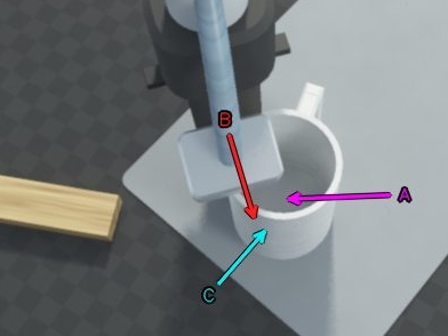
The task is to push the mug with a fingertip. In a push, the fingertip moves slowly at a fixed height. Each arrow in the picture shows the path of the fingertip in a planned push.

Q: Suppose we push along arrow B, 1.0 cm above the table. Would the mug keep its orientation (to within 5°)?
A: No.
